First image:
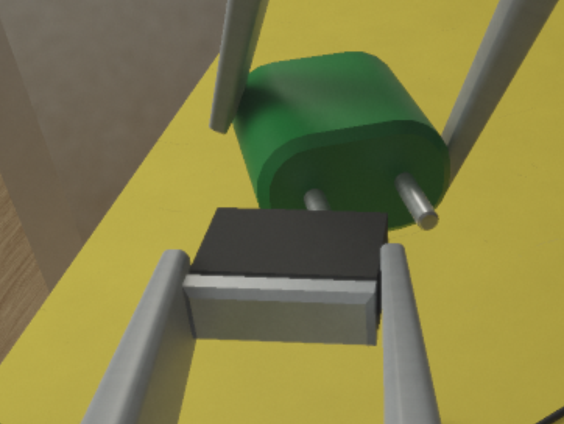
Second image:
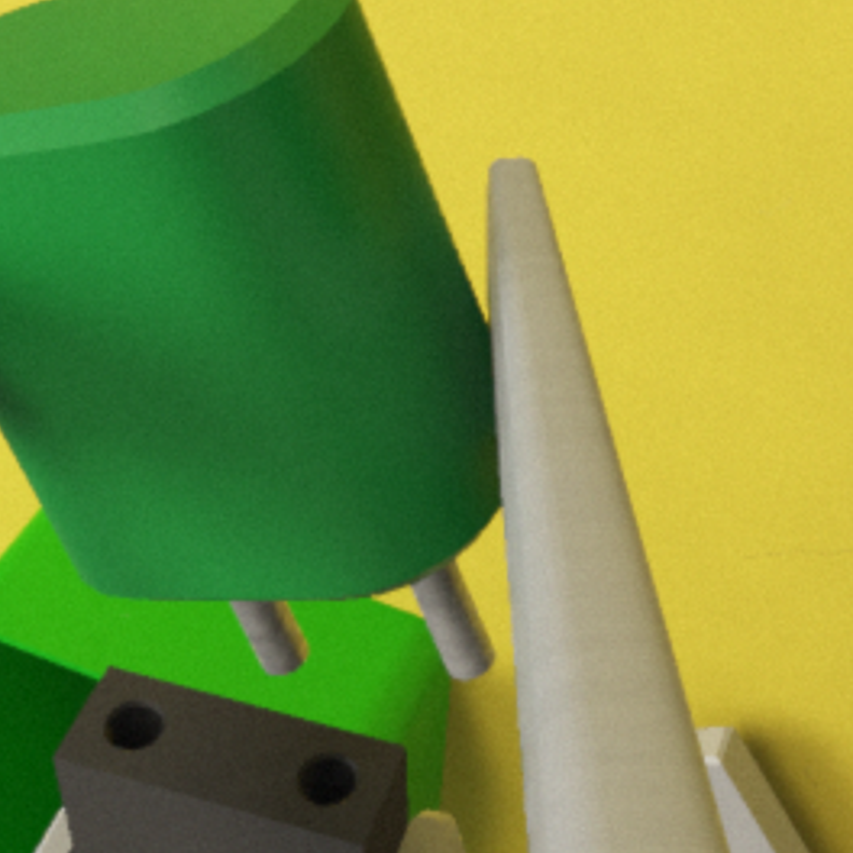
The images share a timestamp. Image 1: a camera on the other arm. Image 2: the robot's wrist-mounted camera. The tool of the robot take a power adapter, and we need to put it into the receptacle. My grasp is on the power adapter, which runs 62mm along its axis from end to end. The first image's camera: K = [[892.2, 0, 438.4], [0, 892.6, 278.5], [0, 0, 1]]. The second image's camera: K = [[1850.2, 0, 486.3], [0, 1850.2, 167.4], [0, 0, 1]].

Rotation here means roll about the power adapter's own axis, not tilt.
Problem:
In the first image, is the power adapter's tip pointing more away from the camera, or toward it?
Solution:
Toward

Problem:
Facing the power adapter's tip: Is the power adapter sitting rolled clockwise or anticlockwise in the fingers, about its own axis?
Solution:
Anticlockwise
